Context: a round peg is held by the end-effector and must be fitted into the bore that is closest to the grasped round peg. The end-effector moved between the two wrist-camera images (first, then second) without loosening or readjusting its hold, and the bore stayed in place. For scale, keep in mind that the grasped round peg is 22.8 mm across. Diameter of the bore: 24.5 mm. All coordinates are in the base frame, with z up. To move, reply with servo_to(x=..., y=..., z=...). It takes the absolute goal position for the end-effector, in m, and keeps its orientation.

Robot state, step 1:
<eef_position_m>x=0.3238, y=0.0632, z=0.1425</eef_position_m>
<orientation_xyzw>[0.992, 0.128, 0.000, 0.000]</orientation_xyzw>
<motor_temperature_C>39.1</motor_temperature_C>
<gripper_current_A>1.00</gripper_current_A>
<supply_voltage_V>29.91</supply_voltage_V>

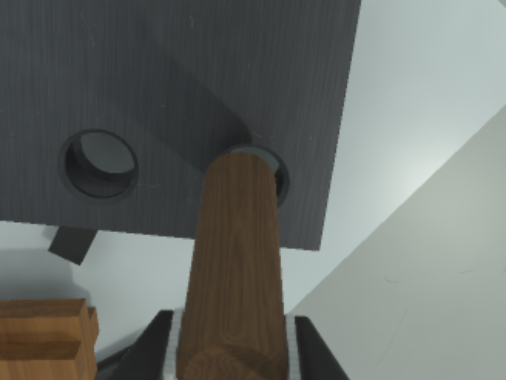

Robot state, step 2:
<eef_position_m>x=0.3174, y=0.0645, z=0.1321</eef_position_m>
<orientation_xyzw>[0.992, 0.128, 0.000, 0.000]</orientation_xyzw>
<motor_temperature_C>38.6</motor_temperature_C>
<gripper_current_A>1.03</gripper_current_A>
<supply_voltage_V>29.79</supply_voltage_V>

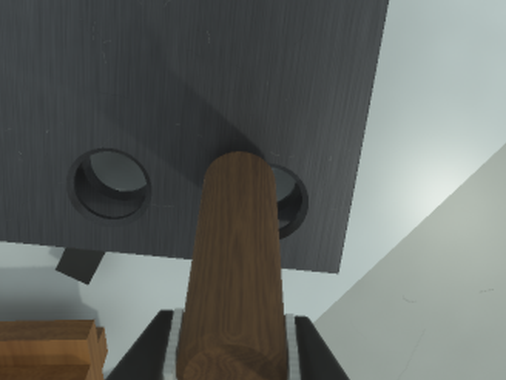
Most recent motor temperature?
38.6 C
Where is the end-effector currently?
x=0.3174, y=0.0645, z=0.1321
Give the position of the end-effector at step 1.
x=0.3238, y=0.0632, z=0.1425
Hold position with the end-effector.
servo_to(x=0.3174, y=0.0645, z=0.1321)
